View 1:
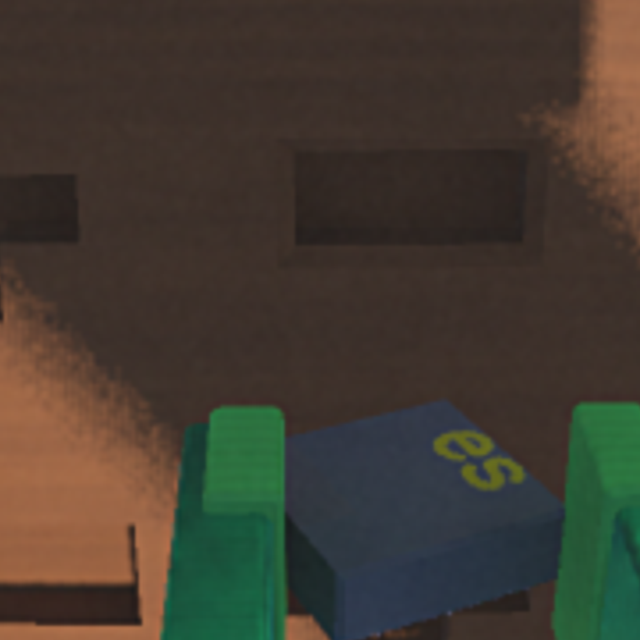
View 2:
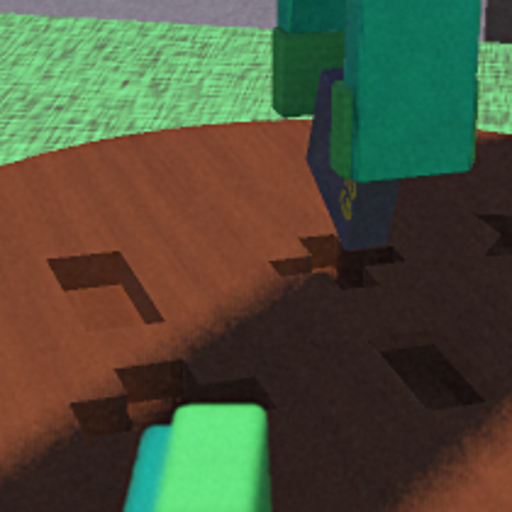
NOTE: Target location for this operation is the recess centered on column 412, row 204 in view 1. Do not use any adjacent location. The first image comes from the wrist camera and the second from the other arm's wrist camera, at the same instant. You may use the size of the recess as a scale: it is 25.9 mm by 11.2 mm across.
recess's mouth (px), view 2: (432, 368)
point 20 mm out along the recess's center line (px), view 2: (438, 267)
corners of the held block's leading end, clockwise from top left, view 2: (309, 163), (343, 159), (381, 244), (346, 249)
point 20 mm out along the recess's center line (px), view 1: (428, 272)
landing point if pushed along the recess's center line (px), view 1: (330, 325)

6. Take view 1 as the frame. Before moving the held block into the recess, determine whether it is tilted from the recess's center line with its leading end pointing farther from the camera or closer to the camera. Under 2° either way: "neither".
closer

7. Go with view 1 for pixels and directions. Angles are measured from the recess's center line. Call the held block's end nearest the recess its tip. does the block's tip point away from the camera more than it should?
no
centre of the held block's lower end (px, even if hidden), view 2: (345, 203)
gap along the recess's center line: 30.3 mm
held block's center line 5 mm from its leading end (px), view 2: (348, 183)
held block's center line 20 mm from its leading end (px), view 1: (443, 565)

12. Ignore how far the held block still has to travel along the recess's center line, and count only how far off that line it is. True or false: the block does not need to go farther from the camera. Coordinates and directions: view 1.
True

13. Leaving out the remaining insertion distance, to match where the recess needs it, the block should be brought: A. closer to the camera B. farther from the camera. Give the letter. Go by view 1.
A
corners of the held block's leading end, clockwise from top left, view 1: (237, 450), (437, 403), (434, 460), (238, 509)

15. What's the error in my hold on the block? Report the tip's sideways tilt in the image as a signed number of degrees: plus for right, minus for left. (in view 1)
-24°

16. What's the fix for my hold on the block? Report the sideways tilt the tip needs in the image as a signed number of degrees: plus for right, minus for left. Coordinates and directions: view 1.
24°

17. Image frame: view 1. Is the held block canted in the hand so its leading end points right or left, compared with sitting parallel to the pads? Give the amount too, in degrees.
left, 24°
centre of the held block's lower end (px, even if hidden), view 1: (339, 455)
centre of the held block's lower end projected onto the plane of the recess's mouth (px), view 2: (340, 357)

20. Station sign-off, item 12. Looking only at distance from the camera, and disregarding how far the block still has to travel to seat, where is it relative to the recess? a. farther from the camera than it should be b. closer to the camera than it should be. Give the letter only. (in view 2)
a

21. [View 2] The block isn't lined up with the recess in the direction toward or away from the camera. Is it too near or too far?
Too far
